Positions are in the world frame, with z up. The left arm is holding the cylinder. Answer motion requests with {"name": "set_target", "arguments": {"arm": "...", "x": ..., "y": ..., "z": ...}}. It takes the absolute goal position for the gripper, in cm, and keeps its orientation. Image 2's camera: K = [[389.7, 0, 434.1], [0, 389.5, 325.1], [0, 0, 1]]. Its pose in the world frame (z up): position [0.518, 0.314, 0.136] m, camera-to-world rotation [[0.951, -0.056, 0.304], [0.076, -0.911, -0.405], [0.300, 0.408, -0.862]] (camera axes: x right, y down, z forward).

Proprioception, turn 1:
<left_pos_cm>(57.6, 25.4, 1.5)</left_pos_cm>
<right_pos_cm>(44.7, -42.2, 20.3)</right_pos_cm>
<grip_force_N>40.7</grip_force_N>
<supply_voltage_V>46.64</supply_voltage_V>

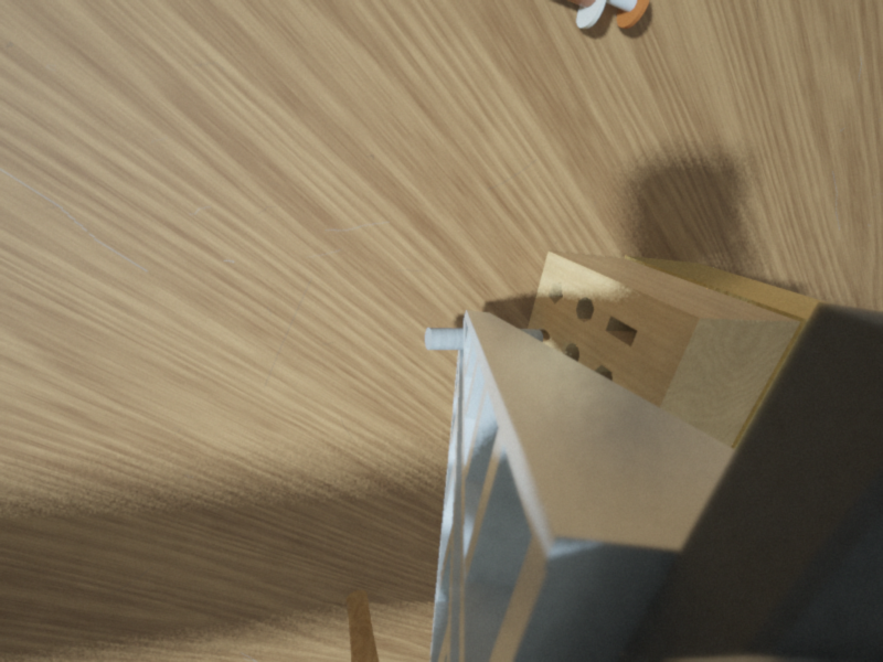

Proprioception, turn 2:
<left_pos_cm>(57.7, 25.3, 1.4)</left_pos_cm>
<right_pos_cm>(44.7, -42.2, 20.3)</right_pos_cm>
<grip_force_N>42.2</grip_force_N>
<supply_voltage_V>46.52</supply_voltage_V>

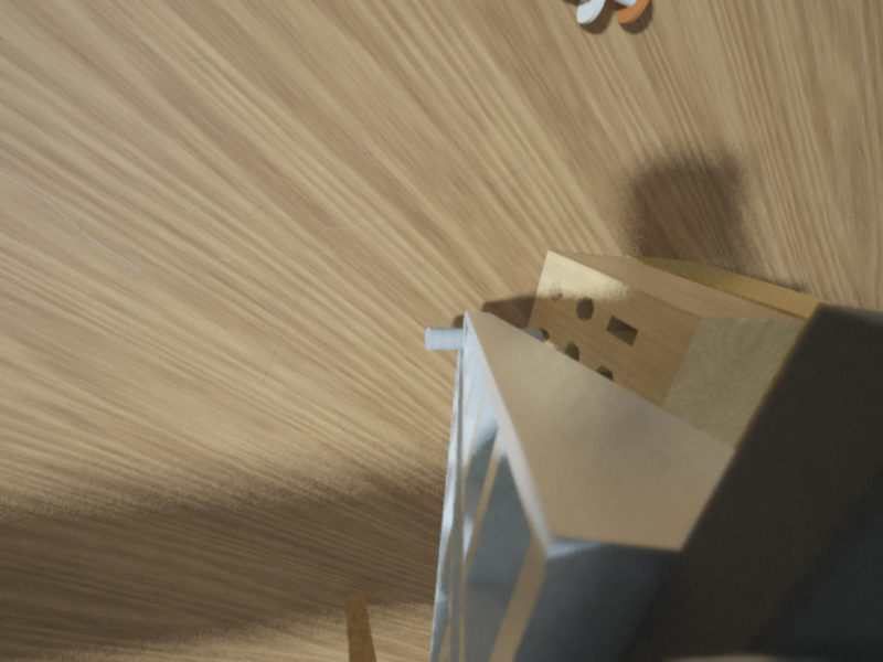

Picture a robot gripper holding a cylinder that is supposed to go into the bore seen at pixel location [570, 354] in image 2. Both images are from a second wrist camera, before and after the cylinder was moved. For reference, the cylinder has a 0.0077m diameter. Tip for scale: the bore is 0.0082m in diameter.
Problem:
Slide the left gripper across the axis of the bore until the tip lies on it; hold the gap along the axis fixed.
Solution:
{"name": "set_target", "arguments": {"arm": "left", "x": 57.7, "y": 25.2, "z": 2.5}}
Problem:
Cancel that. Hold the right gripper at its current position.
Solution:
{"name": "set_target", "arguments": {"arm": "right", "x": 44.7, "y": -42.2, "z": 20.3}}
